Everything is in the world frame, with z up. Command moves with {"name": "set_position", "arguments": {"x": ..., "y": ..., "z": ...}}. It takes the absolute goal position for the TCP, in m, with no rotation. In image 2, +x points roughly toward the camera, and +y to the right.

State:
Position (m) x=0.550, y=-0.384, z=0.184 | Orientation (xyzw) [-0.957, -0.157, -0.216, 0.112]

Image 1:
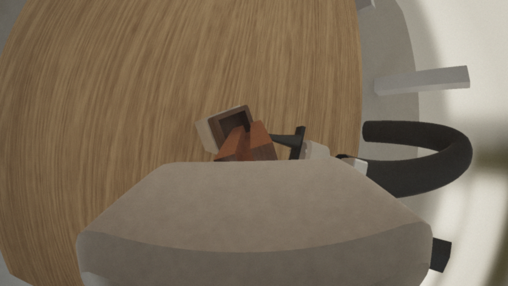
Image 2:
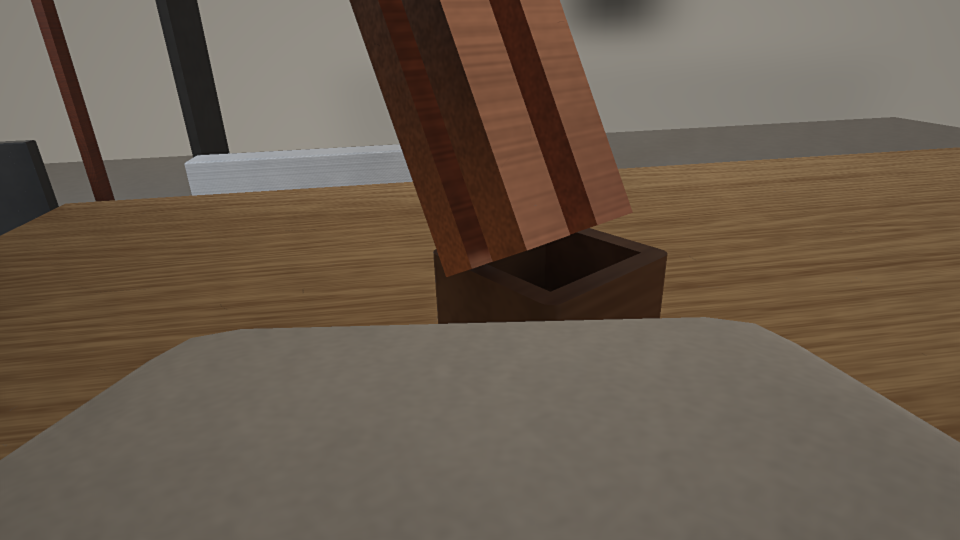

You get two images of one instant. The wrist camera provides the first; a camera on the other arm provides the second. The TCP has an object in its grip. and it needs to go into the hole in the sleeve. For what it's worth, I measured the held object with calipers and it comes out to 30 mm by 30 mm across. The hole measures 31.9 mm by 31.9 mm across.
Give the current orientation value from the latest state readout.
[-0.957, -0.157, -0.216, 0.112]
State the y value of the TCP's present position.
-0.384
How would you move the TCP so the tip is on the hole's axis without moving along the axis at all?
{"name": "set_position", "arguments": {"x": 0.535, "y": -0.379, "z": 0.184}}
